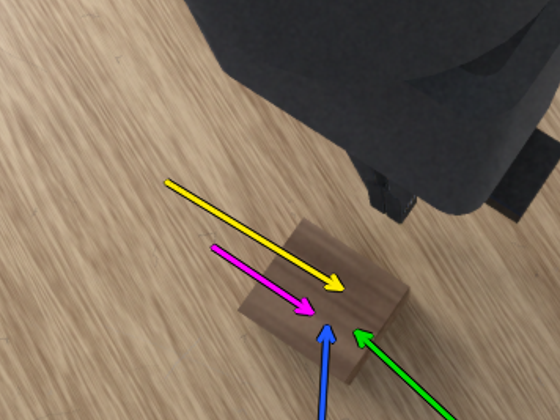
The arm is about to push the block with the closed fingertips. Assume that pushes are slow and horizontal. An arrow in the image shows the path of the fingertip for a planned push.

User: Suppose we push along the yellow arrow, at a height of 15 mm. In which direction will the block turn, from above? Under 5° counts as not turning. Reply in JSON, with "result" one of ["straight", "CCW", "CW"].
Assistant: {"result": "CW"}

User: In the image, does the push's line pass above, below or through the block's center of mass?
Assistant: Above it

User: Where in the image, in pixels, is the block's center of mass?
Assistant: [327, 303]

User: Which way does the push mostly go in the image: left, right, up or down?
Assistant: right

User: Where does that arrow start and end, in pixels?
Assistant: From [167, 182] to [340, 288]
